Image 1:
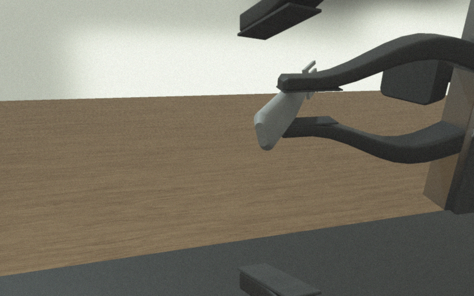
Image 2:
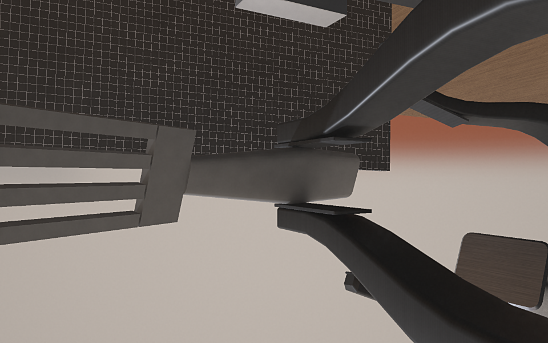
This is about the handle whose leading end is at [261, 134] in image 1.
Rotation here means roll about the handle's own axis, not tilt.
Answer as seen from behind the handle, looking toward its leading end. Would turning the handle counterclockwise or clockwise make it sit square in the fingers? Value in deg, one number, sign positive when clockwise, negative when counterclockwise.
-15
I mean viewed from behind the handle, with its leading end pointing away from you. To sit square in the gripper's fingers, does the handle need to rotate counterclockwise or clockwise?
counterclockwise
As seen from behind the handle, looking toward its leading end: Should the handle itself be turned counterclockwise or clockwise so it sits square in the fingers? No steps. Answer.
counterclockwise
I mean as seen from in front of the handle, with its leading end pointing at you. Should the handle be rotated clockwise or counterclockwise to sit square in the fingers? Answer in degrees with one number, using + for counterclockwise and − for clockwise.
-15
